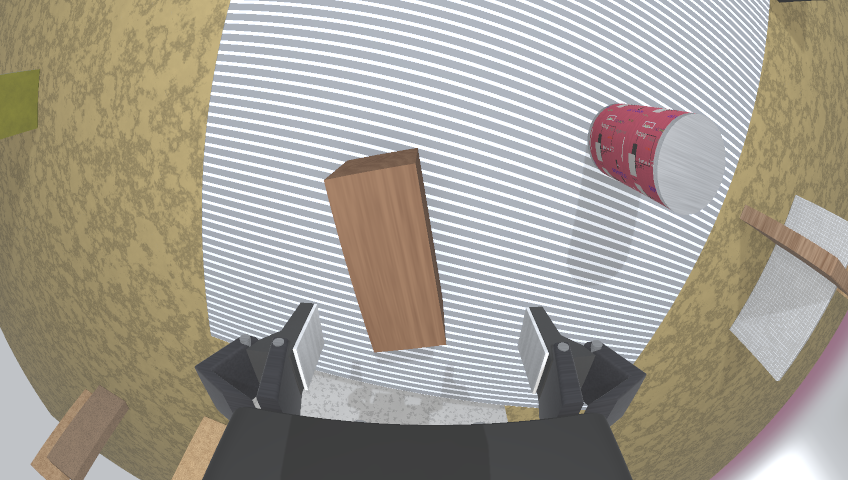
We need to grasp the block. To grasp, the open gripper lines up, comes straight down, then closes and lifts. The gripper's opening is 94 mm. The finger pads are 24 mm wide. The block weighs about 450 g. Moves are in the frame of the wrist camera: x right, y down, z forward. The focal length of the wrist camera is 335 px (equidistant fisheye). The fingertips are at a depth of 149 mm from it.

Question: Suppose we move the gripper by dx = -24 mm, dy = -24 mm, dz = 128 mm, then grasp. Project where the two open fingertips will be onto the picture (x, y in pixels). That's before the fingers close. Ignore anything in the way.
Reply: [338, 258] and [450, 260]

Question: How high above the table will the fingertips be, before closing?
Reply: 47 mm

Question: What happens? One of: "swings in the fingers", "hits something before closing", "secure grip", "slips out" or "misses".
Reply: secure grip
